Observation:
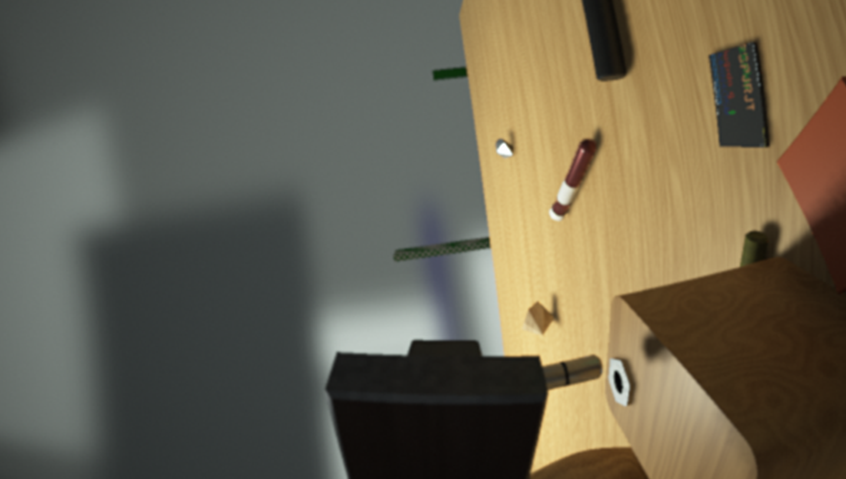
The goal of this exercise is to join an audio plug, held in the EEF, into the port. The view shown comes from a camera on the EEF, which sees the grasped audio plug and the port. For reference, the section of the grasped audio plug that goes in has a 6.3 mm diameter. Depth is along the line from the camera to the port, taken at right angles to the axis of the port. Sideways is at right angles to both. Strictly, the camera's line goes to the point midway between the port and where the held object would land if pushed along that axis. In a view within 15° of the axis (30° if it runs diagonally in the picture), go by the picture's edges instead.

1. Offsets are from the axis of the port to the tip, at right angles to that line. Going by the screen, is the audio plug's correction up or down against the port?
The correction is down on the screen.

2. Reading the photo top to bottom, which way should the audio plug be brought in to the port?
Toward the bottom

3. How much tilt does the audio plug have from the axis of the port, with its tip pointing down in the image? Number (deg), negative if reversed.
-0.6

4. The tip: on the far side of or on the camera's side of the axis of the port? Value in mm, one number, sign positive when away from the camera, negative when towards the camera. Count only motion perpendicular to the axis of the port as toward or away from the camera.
-8.7

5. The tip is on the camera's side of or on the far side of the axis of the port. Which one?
camera's side

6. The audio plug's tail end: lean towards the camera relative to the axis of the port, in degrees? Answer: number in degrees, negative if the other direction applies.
0.1
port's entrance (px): (618, 382)
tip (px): (599, 365)
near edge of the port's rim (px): (622, 381)
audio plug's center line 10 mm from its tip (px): (561, 374)
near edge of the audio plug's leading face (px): (602, 364)
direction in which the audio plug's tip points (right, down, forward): [0.99, -0.15, 0.07]
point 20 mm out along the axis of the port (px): (546, 398)
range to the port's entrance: 12.6 cm
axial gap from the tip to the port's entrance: 7.2 mm
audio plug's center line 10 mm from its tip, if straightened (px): (561, 374)
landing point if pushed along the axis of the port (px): (626, 359)
